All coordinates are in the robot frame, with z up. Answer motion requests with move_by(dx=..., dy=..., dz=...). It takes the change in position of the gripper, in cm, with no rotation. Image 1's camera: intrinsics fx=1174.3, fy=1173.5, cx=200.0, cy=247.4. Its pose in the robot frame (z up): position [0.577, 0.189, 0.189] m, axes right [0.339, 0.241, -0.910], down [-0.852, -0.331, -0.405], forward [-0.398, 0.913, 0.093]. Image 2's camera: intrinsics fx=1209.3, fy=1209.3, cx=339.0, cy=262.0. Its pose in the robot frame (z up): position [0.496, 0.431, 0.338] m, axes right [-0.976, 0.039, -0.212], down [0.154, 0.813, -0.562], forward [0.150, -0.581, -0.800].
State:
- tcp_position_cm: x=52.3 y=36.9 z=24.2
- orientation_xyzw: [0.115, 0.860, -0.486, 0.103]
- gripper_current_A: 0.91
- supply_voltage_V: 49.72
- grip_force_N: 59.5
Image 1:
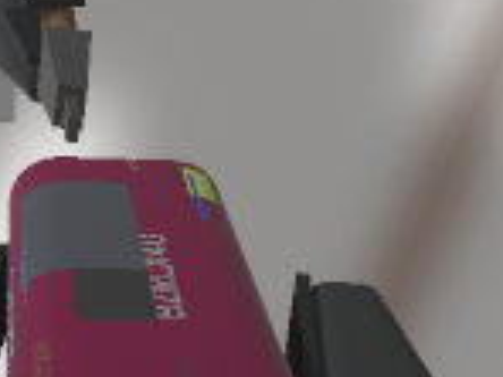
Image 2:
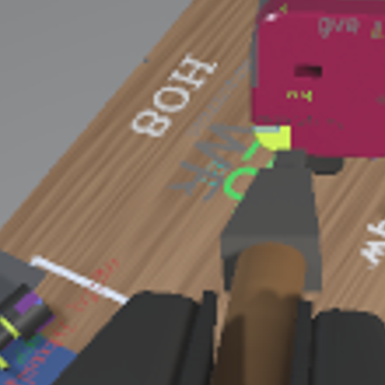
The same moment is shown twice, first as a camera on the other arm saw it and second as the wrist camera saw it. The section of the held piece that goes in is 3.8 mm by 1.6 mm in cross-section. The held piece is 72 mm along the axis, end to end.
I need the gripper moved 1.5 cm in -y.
move_by(dx=0.0, dy=-1.5, dz=0.0)
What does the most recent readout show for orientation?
[0.115, 0.860, -0.486, 0.103]
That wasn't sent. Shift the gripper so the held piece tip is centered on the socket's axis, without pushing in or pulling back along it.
move_by(dx=-0.1, dy=0.0, dz=-0.1)
